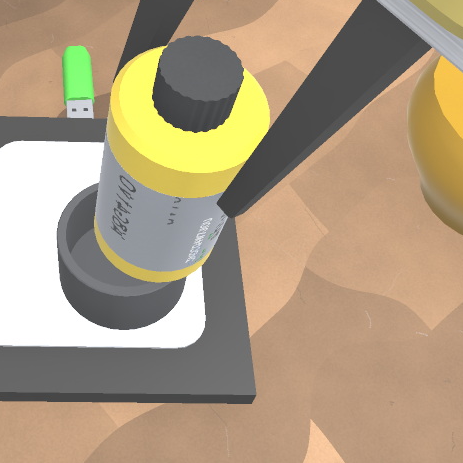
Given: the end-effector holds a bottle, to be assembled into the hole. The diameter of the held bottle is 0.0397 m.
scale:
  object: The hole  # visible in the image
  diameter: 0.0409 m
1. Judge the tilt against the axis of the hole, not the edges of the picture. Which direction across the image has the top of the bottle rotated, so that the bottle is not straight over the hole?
Right

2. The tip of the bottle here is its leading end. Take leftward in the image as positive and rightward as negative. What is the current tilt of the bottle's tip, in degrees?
4.1°

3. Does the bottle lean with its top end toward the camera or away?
toward

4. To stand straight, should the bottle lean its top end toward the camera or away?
away

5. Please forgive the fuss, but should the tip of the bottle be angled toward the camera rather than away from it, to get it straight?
Yes

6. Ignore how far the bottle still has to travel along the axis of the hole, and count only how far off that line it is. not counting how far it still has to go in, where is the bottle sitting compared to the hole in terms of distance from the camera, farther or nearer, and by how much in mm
nearer, 4 mm

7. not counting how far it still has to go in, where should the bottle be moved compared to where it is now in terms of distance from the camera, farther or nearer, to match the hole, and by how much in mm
farther, 4 mm

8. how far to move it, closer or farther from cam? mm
farther, 4 mm

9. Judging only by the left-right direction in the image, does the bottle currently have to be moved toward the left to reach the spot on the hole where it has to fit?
Yes
